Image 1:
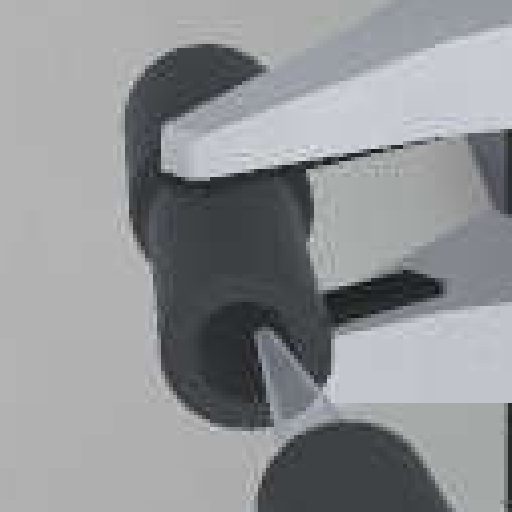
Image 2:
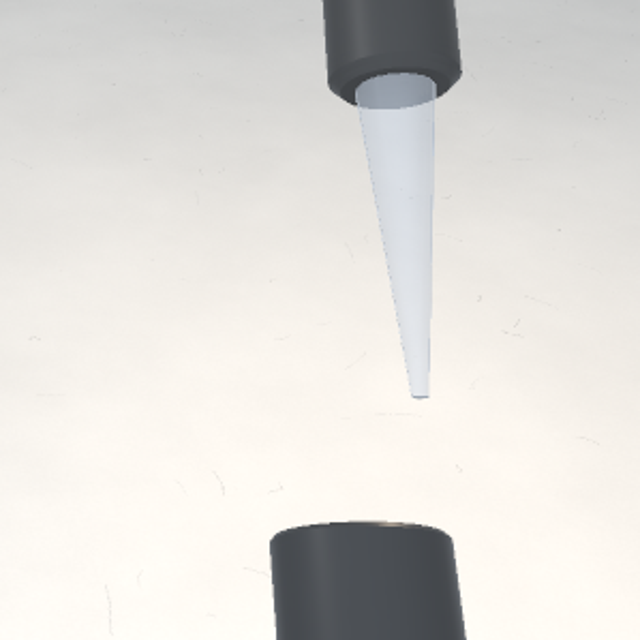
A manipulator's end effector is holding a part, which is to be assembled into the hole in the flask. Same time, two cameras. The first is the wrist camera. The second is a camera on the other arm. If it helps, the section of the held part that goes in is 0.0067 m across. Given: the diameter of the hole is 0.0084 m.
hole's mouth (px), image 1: (246, 352)
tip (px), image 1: (265, 336)
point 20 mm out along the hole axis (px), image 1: (266, 464)
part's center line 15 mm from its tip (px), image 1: (304, 419)
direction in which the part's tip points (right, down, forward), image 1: [0.00, -0.17, 0.98]
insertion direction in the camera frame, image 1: [0.10, -0.19, 0.98]
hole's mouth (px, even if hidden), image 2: (358, 536)
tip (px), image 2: (420, 397)
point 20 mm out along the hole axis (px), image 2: (333, 294)
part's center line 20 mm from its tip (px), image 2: (401, 165)
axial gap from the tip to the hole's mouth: 11 mm
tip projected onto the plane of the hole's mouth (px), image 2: (438, 537)
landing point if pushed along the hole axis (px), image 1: (254, 281)

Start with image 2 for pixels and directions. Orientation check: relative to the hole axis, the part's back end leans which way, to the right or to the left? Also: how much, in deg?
right, 2°

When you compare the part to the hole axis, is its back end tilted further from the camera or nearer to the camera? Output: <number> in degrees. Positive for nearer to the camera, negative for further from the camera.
5

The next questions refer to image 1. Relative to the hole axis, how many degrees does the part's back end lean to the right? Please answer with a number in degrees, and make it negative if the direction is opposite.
6
